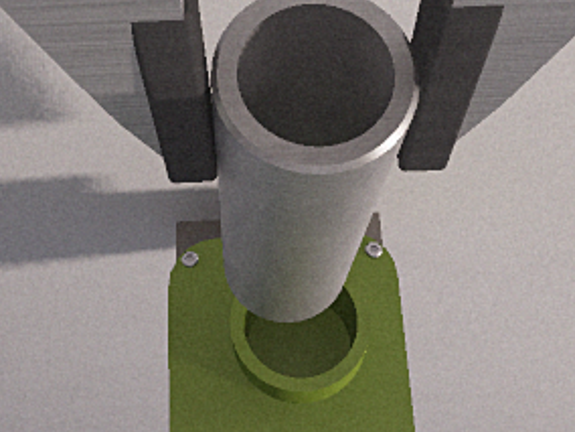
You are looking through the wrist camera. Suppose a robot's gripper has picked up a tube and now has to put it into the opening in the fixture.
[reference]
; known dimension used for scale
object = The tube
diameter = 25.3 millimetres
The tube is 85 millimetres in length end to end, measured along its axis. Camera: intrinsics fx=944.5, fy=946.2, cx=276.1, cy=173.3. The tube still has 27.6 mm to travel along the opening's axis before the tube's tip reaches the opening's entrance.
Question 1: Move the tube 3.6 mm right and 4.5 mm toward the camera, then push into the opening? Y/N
No. Tilt the tube's tail end 2 degrees left and 4 degrees away from the camera, pivoting on its tip. Then make that move, and slide it straight in.
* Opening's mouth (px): (300, 320)
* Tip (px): (285, 261)
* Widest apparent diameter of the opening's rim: 115 px
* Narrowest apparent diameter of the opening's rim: 111 px
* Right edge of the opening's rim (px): (357, 322)
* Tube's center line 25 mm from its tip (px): (291, 224)
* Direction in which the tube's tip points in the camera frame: [-0.03, 0.35, 0.94]
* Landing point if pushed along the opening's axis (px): (285, 300)
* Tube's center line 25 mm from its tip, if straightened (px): (286, 214)
